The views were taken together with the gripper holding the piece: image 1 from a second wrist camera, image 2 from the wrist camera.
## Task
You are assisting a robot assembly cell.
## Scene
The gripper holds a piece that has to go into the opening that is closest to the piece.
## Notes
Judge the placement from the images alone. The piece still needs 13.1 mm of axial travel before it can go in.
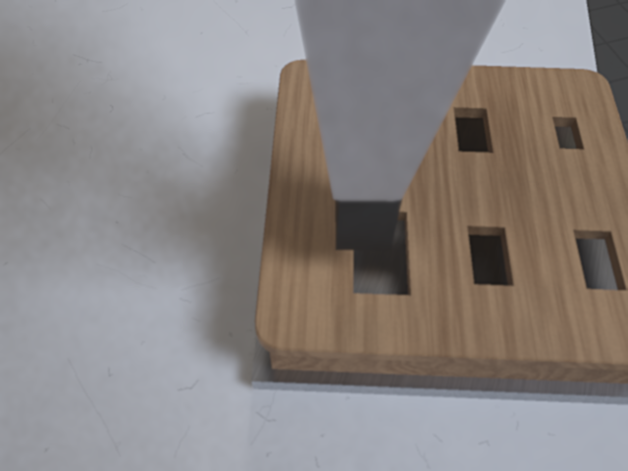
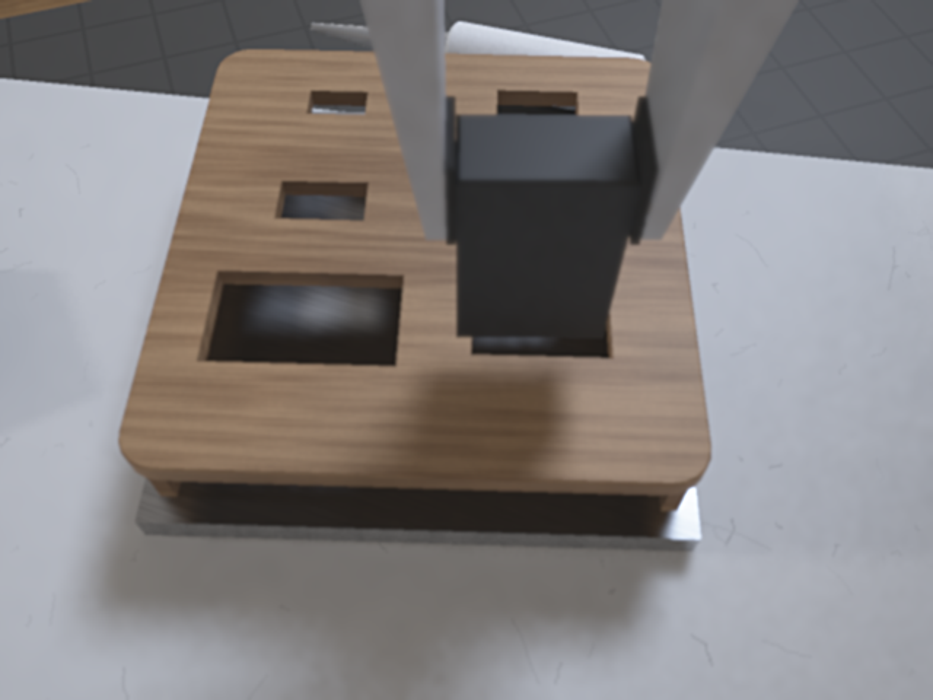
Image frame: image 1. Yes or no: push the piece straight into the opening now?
No. Shift the piece 6.4 mm to the right and 2.2 mm toward the viewer. Then push it straight in.
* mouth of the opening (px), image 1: [381, 250]
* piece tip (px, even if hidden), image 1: [361, 209]
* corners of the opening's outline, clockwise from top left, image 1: [353, 209], [406, 211], [411, 295], [353, 293]
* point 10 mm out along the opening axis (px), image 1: [385, 229]
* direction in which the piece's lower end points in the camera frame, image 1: [-0.01, 0.52, 0.85]
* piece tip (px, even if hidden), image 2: [528, 307]
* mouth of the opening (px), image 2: [541, 323]
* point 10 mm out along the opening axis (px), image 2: [545, 289]
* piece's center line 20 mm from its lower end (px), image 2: [537, 224]
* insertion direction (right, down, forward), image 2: [0.00, 0.54, 0.84]
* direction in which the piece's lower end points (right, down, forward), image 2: [-0.01, 0.53, 0.85]
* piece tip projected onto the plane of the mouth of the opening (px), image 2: [523, 351]
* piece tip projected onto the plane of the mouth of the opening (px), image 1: [357, 239]

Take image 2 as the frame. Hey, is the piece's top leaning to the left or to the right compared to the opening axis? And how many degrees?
0°
